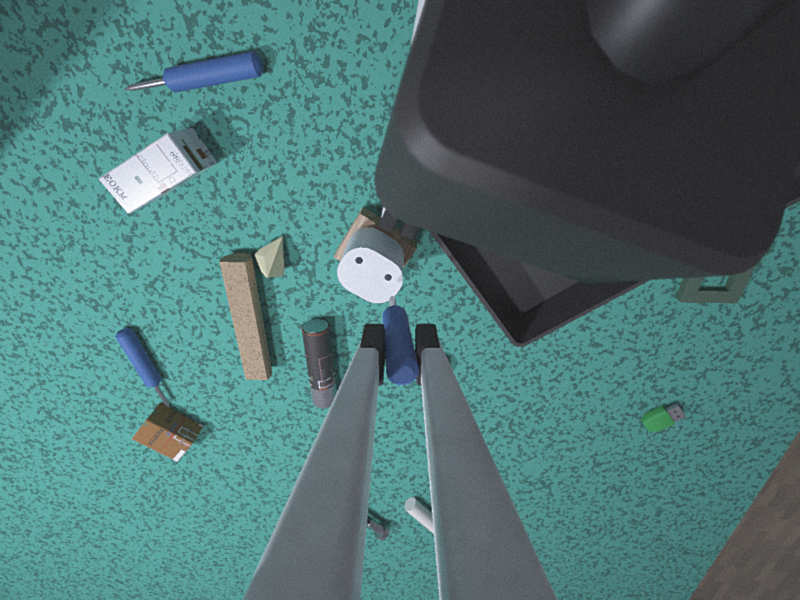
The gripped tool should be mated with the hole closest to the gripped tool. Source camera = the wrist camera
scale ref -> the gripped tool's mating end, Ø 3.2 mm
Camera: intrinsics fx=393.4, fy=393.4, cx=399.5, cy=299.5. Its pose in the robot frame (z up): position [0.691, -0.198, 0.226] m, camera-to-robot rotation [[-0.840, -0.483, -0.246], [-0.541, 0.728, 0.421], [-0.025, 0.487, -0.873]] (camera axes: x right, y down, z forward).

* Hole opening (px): (388, 277)
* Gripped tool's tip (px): (391, 295)
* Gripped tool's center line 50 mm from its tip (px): (398, 343)
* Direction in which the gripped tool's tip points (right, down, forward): [-0.07, -0.37, 0.93]
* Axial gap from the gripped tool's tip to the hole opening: 10.8 mm
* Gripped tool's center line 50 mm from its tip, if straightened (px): (386, 358)
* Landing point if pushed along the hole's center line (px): (392, 285)
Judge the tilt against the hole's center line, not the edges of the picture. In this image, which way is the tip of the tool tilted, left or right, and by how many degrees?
Left, 5 degrees
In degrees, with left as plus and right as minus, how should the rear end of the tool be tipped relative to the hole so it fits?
+5°
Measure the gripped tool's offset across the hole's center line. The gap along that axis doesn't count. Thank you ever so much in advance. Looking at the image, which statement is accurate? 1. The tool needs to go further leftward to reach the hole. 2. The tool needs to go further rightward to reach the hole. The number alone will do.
1
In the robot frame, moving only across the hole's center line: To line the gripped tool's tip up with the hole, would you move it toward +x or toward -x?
+x
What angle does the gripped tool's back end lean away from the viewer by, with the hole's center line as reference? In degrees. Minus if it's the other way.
-8
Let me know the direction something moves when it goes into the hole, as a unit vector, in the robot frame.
[0.00, 0.00, -1.00]
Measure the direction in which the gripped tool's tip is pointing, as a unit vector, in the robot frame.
[0.01, 0.16, -0.99]
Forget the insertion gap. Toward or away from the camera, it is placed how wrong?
Too far away from the camera
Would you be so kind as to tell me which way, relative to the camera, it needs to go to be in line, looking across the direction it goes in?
Toward the camera
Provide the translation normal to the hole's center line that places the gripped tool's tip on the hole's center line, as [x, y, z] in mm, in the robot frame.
[4.6, -2.8, 0.0]
